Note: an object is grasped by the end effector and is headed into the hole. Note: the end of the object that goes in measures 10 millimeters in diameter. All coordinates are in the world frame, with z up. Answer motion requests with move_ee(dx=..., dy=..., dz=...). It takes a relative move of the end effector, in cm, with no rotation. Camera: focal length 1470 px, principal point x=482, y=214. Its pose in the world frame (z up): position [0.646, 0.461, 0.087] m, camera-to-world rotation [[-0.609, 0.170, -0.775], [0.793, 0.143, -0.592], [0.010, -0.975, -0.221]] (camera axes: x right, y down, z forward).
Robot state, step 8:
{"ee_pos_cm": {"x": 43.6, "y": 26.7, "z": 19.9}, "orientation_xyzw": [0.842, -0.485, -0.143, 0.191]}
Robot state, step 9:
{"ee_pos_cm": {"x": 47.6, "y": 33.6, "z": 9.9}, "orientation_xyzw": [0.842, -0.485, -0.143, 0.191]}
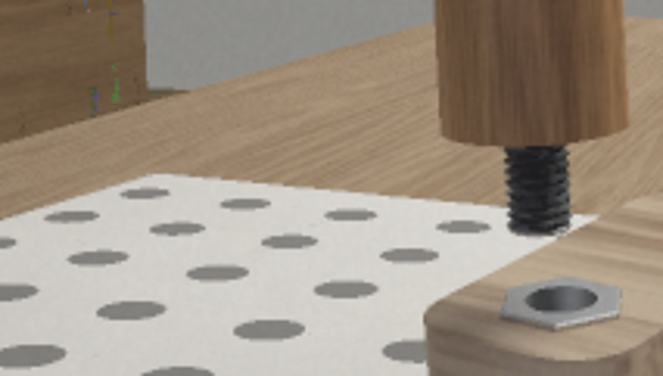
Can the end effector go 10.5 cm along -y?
move_ee(dx=0.0, dy=-10.5, dz=0.0)
